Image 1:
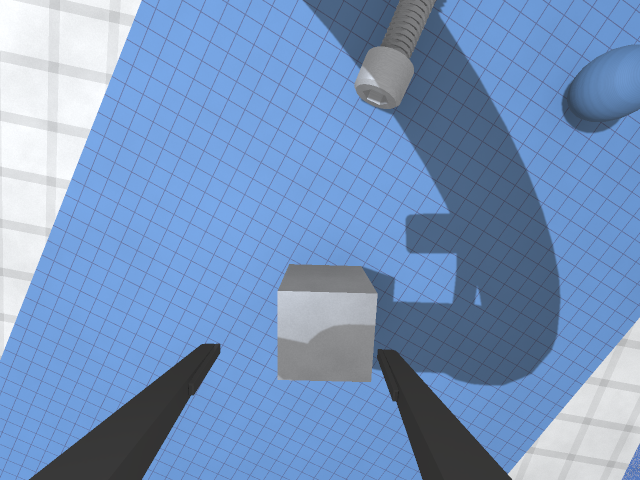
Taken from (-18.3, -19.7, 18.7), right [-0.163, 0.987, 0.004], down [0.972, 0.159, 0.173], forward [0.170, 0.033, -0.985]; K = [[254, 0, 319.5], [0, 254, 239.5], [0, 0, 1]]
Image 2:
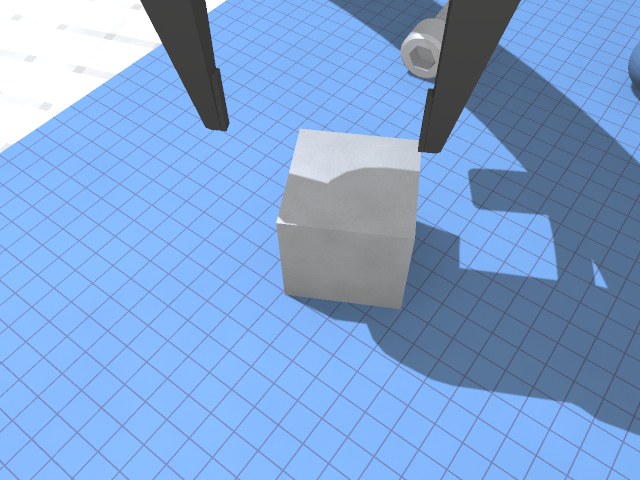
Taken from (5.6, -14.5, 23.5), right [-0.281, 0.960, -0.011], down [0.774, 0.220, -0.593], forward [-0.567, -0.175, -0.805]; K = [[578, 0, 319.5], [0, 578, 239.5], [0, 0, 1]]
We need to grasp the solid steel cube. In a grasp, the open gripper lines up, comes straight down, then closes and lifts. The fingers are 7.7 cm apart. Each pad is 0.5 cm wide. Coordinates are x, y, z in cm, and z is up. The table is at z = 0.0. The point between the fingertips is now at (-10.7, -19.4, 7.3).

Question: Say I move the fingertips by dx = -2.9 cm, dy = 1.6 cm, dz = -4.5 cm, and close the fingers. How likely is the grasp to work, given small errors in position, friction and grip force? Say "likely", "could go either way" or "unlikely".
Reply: unlikely
